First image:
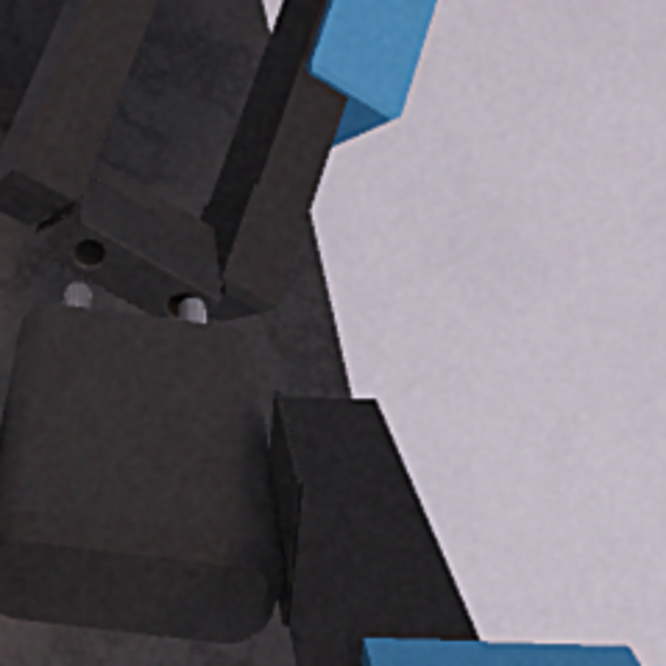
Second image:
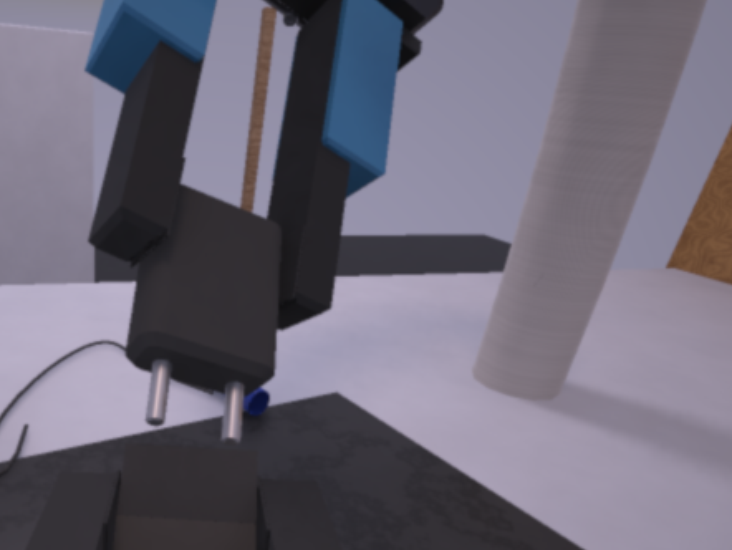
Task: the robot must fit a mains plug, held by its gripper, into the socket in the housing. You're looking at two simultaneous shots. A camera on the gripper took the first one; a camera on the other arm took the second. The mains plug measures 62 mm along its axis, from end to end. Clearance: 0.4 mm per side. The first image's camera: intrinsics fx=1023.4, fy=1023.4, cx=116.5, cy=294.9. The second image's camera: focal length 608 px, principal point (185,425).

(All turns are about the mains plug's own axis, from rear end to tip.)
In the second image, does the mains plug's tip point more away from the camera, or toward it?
toward
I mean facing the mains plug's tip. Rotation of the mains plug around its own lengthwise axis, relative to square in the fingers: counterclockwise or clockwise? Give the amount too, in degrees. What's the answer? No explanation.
7 degrees counterclockwise
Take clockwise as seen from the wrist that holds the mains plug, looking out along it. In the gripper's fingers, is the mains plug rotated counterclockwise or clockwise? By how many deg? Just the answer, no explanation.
7 degrees clockwise
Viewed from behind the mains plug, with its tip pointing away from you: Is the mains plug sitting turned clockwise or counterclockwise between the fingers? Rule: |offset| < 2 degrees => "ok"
clockwise
